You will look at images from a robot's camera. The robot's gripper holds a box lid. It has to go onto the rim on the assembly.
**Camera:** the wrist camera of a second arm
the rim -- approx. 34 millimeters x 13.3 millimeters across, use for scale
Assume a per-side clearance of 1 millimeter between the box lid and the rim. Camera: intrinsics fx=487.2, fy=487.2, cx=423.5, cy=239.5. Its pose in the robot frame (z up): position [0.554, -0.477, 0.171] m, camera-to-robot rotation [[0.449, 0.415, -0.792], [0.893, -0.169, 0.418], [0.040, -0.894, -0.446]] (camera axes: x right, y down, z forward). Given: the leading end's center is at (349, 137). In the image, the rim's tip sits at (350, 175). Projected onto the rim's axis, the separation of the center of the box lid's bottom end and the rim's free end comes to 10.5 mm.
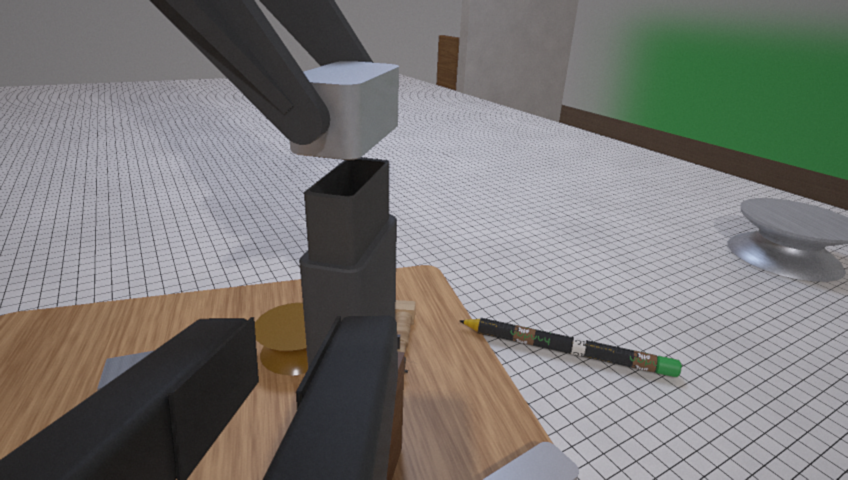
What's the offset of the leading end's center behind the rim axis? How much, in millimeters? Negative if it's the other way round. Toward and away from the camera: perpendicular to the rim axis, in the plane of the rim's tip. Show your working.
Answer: Leading end at (349, 137), rim at (350, 175)
Gap along the axis ≈ 10.5 mm
Pushed straight on, it lands at (350, 175)
Its miss has a component of 0.0 px toward the viewer
Scale that way ≈ 1.21 px/mm
Offset = 0.0 / 1.21 = 0.0 mm
So: 0.0
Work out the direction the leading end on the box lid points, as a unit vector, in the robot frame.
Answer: [0.00, 0.00, -1.00]
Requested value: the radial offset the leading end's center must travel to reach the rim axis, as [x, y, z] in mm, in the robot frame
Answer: [0.0, 0.0, 0.0]
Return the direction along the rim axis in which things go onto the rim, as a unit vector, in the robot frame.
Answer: [0.00, 0.00, -1.00]
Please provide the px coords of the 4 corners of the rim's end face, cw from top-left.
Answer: (300, 194), (349, 155), (391, 160), (352, 200)
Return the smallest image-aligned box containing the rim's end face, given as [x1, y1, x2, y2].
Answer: [300, 155, 391, 200]
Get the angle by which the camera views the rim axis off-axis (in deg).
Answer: 71 deg
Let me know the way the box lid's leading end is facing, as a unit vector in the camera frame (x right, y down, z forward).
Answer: [-0.04, 0.89, 0.45]
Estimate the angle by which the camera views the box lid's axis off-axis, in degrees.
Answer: 75 deg
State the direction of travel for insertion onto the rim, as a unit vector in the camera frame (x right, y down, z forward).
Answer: [-0.04, 0.89, 0.45]
